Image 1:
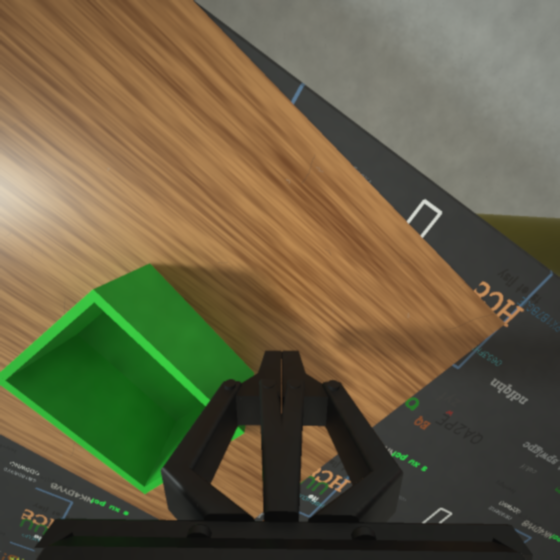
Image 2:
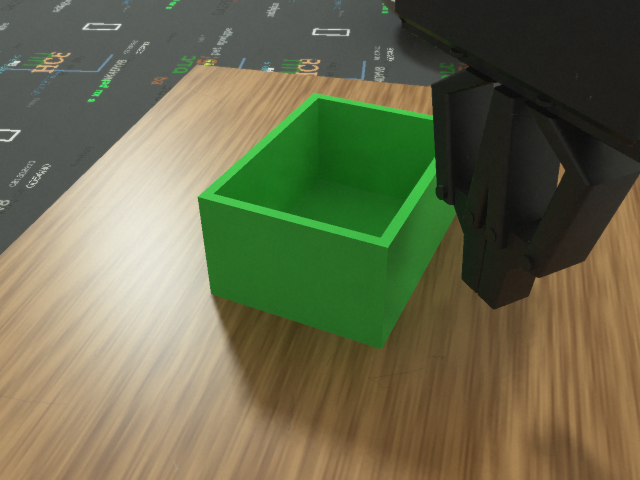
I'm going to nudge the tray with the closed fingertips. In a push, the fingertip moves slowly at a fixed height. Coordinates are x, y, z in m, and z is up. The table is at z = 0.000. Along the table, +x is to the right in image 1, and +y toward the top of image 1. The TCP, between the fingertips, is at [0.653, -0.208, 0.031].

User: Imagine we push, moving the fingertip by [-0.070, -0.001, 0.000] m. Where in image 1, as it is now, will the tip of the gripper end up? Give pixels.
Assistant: [144, 364]

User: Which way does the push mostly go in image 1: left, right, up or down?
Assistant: left

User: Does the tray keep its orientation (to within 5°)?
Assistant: No
